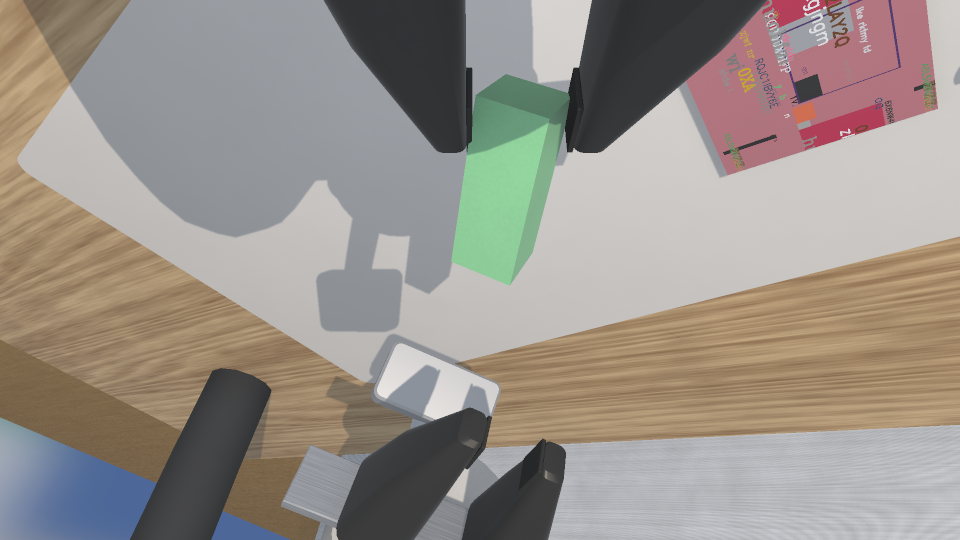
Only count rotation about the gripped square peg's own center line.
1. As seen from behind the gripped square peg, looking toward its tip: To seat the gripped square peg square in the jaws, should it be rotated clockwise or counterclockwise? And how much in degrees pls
counterclockwise, 26°
